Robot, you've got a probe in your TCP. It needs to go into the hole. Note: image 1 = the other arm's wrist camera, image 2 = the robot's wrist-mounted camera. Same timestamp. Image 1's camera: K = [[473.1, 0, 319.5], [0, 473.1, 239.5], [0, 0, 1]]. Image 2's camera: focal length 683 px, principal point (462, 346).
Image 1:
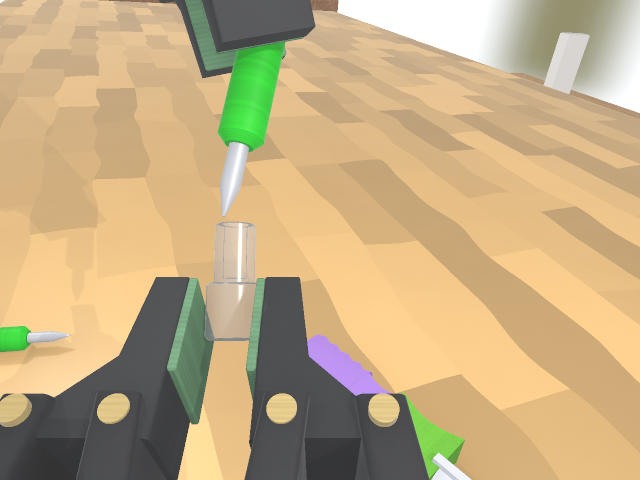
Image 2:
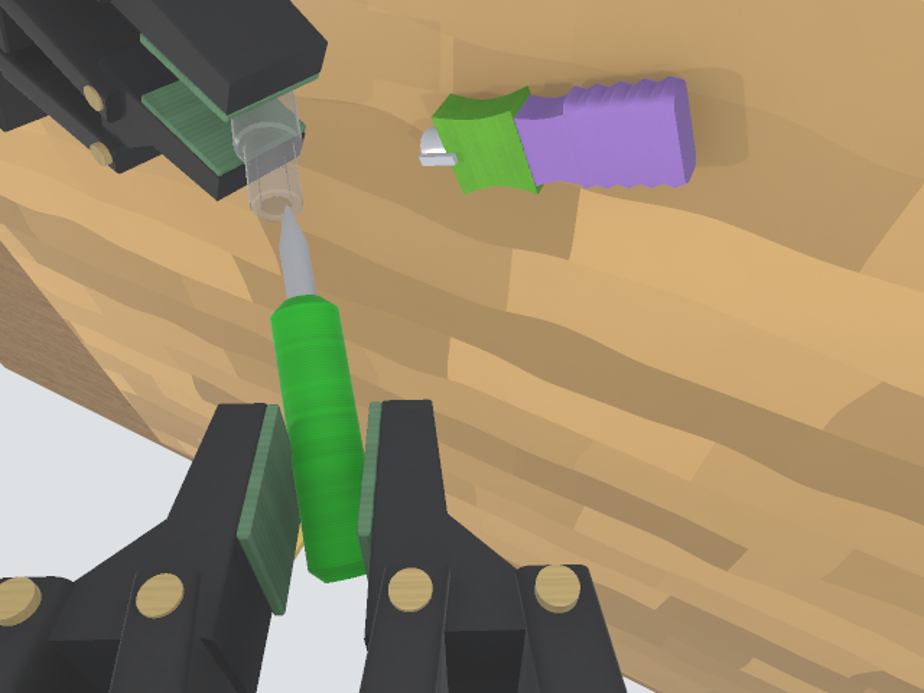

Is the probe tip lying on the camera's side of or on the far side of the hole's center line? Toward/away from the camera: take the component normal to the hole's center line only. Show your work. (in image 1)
Image 1: tip at (223, 216), hole at (235, 224)
Image 2: tip at (287, 206), hole at (277, 207)
Let g be the gap along the axis, d the offset away from image 1's camera, and s the offset to the right in image 1
s ≈ -2.7 mm
In image 1 it looks 1.7 mm out along the axis: 0.99 g - 0.17 d = 1.7
In image 2 it looks 1.6 mm across the axis (right is positive): 1.0 d - 0.03 s = 1.6
Solving: g = 2.0 mm, d = 1.5 mm
Final answer: Far side

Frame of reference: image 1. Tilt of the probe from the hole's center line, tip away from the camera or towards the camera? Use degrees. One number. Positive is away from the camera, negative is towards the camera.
-2

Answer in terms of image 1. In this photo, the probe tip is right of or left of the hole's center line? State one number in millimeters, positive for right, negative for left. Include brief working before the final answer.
Tip at (223, 216), hole at (235, 224)
Gap along the axis ≈ 2.0 mm
Pushed straight in, it lands at (223, 225)
Its miss has a component of 12.7 px left
Scale that way ≈ 4.75 px/mm
Offset = 12.7 / 4.75 = 2.7 mm
Final answer: -2.7

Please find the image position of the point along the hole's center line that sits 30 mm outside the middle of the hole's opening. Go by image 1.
(239, 91)

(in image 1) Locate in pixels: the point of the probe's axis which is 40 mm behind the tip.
(260, 52)

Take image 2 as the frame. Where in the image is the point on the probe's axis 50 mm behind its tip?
(338, 522)

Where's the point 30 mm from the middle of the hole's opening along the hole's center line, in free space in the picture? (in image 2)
(299, 373)

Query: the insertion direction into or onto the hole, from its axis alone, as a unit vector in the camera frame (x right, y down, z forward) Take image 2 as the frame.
[-0.22, -0.89, 0.40]

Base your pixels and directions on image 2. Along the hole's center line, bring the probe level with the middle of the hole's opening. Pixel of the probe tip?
(285, 196)
